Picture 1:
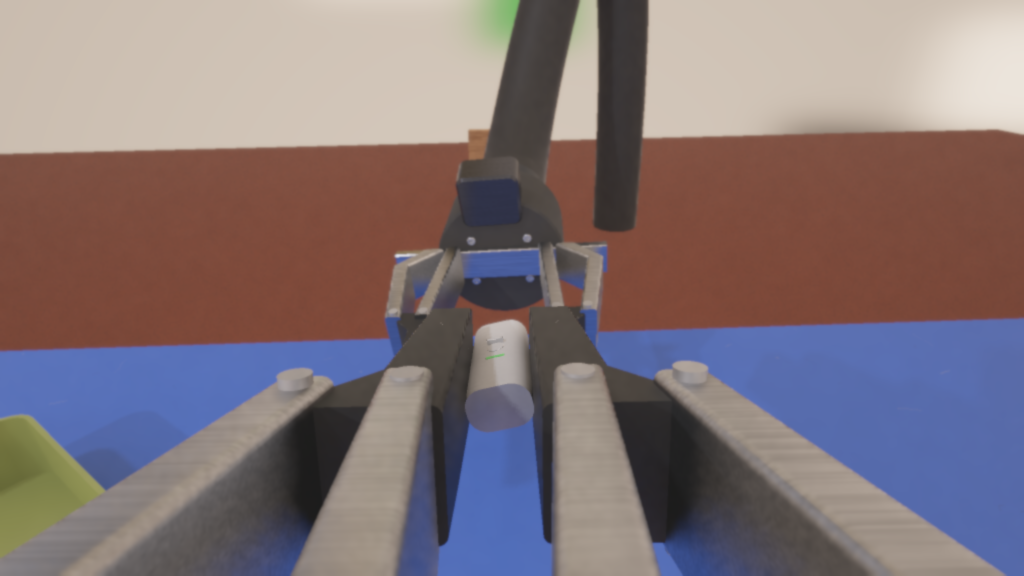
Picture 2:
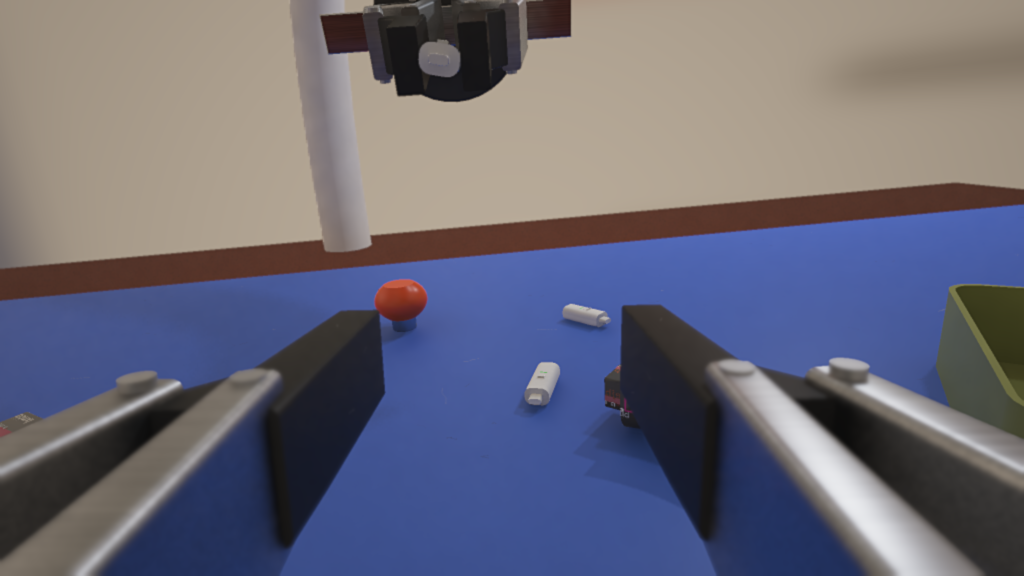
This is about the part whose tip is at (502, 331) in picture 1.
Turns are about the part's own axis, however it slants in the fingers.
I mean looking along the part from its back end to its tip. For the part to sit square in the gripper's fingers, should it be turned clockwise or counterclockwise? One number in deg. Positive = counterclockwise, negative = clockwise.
-13
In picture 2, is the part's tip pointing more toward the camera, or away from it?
Toward
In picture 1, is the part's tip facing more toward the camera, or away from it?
Away
